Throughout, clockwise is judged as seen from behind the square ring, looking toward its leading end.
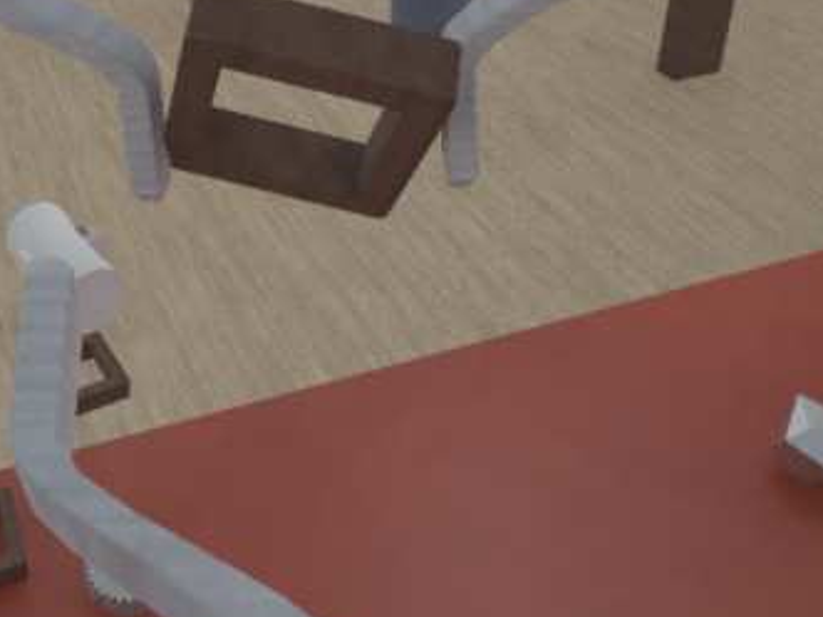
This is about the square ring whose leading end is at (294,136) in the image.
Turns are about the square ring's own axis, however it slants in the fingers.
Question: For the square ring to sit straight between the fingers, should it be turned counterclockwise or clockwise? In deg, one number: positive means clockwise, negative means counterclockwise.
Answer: 17
